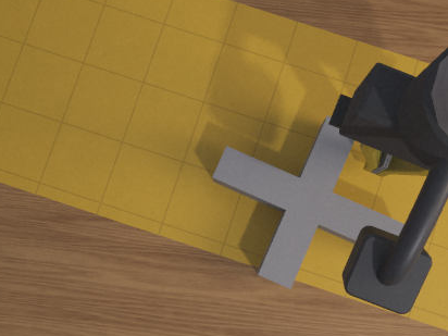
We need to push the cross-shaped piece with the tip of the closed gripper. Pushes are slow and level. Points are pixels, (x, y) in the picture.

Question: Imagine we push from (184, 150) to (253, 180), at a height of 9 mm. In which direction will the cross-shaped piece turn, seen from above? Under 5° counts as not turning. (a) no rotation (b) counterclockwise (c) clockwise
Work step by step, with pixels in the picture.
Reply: In the picture, it goes mostly right.
The center of mass is at (306, 202).
The push's line passes through the center of mass.
Pushing right, through the center of mass, slides it with almost no turn.
Answer: a
